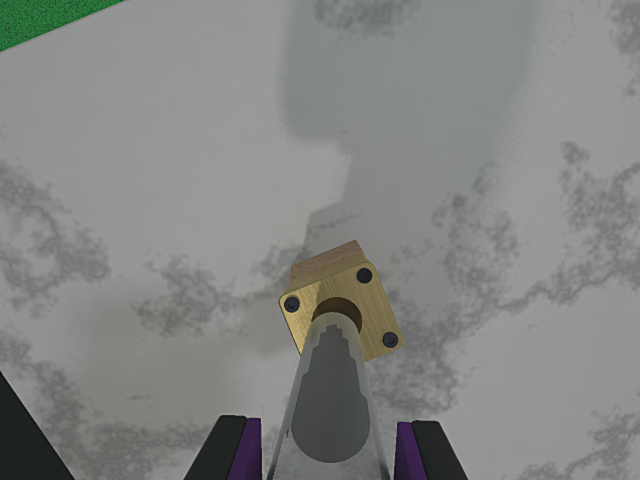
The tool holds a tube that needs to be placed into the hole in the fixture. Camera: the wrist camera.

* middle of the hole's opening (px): [336, 322]
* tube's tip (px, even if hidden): [332, 337]
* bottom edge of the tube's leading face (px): [332, 360]
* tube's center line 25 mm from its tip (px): [332, 360]
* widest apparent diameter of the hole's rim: 51 px
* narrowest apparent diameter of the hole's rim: 50 px
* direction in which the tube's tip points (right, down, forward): [0.01, -0.03, 1.00]

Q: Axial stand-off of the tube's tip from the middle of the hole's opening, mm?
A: Hard to tell from nearly end-on: probably 16 to 33 mm. A side view would settle it.
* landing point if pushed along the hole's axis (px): [332, 324]
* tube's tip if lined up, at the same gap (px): [337, 334]
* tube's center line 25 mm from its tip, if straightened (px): [332, 361]

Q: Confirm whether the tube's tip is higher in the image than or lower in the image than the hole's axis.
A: lower
